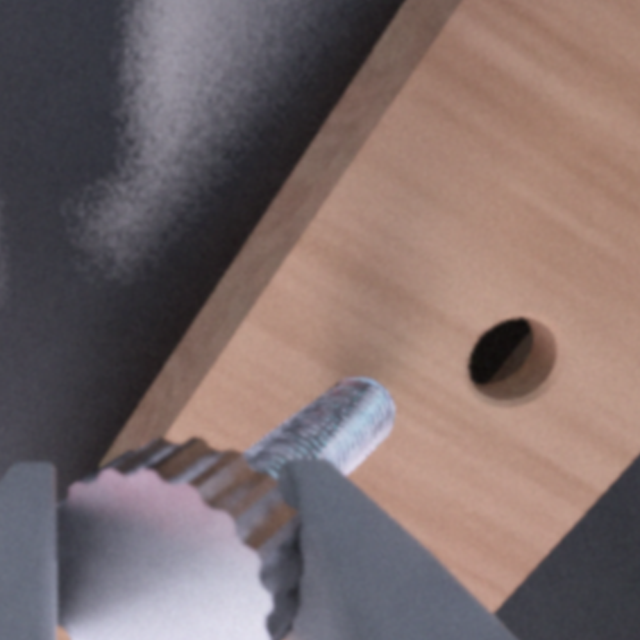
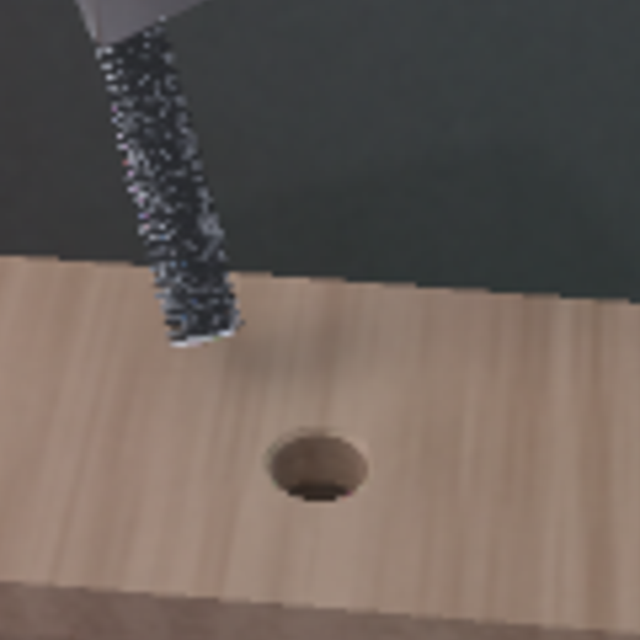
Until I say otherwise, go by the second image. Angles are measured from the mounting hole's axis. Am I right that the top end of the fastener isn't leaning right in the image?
Yes
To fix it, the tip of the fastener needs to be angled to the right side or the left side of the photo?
It needs to be angled to the left side.
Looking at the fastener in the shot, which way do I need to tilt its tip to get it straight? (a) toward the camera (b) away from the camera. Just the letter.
b
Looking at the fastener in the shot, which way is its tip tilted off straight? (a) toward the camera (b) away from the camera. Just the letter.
a
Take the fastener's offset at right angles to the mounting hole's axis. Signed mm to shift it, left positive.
-10.9 mm
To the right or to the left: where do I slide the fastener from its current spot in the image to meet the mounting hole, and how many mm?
To the right, 10.9 mm
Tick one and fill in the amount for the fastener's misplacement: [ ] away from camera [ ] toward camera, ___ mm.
Away from camera, 13.7 mm
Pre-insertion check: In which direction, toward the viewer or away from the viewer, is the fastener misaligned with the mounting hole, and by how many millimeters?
Away from the viewer, 13.7 mm
